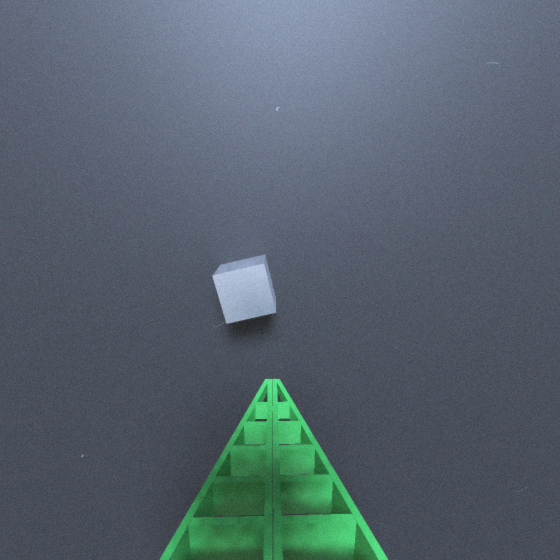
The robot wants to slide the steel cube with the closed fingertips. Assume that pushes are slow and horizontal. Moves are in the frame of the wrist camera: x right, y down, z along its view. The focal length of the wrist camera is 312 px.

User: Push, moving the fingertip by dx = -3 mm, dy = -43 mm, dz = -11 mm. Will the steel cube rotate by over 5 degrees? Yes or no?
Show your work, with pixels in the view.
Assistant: The push goes from (272, 382) to (266, 297).
In the view, it goes mostly up.
The center of mass is at (246, 287).
The push's line passes right of the center of mass.
Pushing up, right of the center of mass, turns it counterclockwise.
Answer: Yes

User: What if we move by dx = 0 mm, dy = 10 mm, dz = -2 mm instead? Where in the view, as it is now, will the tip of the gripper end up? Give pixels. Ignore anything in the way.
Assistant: (272, 405)

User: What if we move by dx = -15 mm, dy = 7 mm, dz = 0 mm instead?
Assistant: (241, 396)

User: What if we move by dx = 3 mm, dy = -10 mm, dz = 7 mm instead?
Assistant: (278, 358)

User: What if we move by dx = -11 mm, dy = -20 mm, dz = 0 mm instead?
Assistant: (250, 343)
